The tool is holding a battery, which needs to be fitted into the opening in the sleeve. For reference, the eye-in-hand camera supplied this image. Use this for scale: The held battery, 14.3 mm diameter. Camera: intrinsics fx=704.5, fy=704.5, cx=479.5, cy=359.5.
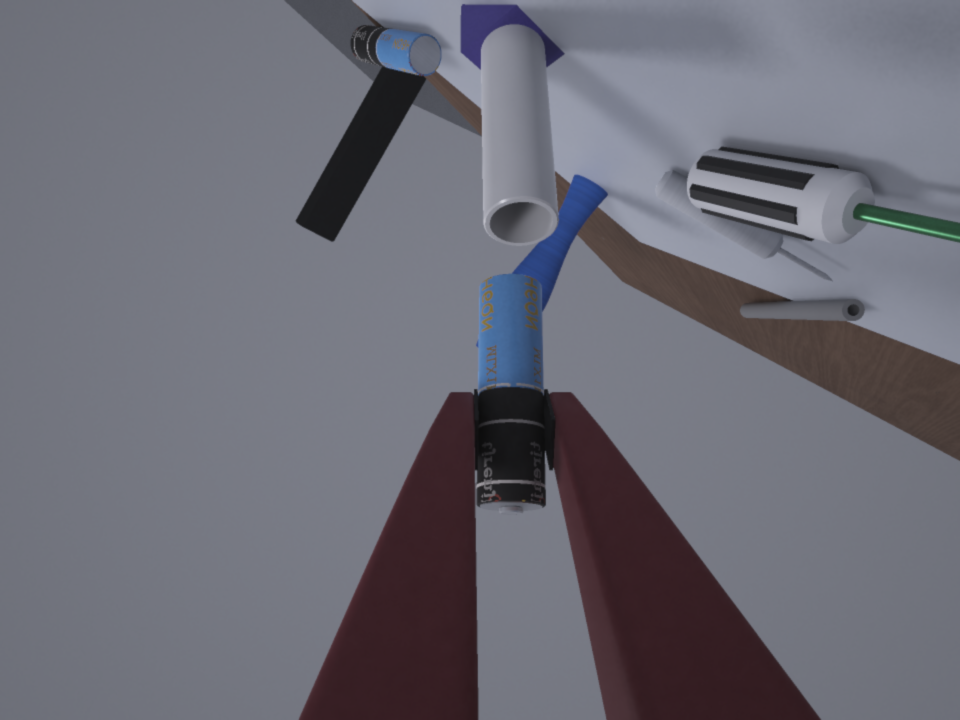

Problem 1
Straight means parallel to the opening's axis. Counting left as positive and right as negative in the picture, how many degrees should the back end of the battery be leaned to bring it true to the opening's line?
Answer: -2°
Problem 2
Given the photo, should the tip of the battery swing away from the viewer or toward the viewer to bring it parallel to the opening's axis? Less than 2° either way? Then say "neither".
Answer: Away
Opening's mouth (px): (521, 223)
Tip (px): (510, 286)
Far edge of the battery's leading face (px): (511, 299)
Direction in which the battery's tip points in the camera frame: [0.01, -0.94, 0.34]
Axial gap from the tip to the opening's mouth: 18.4 mm
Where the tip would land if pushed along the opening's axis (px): (508, 223)
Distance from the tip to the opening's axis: 3.1 mm
